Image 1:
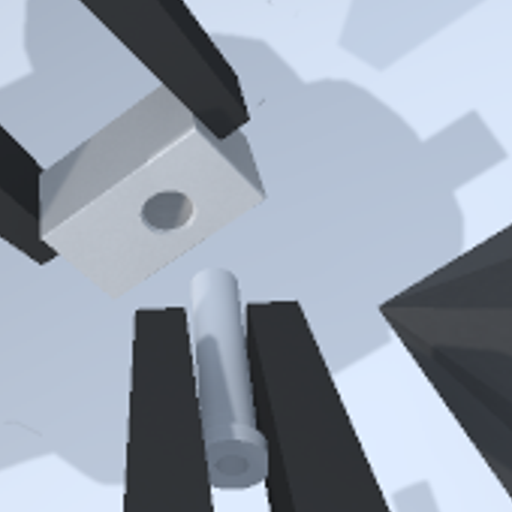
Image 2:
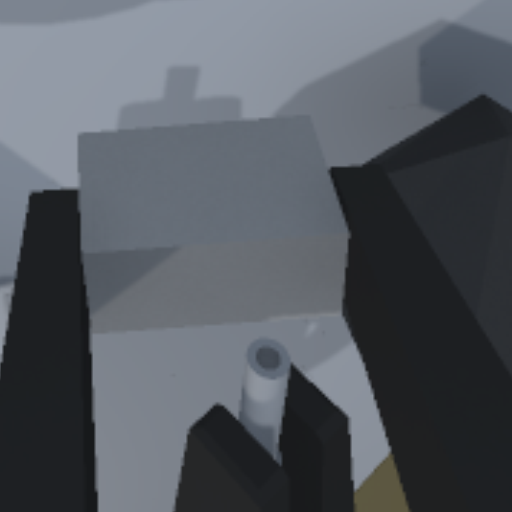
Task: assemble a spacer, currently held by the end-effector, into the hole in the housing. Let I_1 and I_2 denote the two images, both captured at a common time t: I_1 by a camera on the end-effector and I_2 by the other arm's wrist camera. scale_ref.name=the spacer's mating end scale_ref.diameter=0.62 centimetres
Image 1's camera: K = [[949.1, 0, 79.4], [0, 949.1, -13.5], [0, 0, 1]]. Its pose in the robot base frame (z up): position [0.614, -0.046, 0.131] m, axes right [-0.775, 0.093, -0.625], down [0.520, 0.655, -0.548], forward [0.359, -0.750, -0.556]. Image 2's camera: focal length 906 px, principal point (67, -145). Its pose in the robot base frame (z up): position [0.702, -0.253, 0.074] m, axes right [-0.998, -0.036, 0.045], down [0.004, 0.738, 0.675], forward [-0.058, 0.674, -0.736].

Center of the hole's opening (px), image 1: (168, 213)
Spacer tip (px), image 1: (214, 285)
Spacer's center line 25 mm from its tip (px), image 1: (231, 453)
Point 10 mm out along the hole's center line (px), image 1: (177, 258)
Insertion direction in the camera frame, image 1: [-0.05, -0.46, 0.89]
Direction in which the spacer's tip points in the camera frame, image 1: [0.05, -0.47, 0.88]
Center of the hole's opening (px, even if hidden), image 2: (223, 255)
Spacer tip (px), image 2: (268, 358)
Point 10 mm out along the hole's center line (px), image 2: (223, 300)
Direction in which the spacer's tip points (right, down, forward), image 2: [-0.01, -0.89, -0.45]
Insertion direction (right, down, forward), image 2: [-0.09, -0.86, -0.50]
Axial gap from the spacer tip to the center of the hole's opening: 21.0 mm
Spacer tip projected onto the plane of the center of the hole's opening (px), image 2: (271, 265)
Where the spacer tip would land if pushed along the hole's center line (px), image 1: (190, 184)
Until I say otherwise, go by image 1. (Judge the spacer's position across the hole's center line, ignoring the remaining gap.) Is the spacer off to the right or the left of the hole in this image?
The right
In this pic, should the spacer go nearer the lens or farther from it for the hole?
Farther
